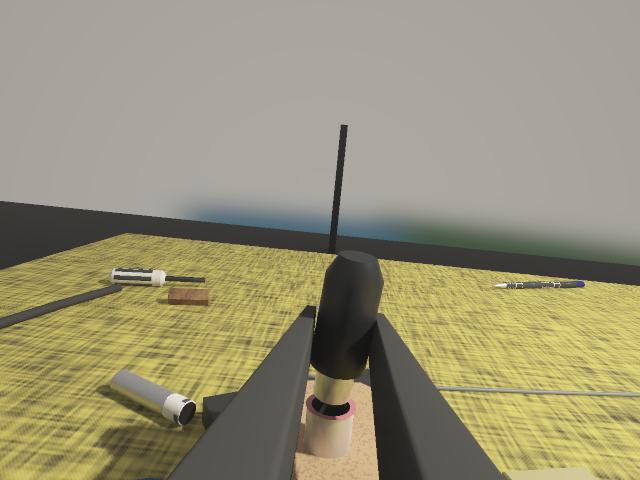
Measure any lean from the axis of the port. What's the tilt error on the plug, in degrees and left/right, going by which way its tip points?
4° left
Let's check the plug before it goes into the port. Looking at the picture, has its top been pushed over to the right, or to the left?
Right
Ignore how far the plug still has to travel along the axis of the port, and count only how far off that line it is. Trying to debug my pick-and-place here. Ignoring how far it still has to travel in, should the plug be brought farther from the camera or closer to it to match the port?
Closer
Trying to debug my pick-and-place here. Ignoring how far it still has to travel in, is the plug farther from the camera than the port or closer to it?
Farther
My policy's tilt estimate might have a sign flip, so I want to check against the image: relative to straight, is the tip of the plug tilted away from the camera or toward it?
The tip is tilted away from the camera.
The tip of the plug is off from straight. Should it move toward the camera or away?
toward
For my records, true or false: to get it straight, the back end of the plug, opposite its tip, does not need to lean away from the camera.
False
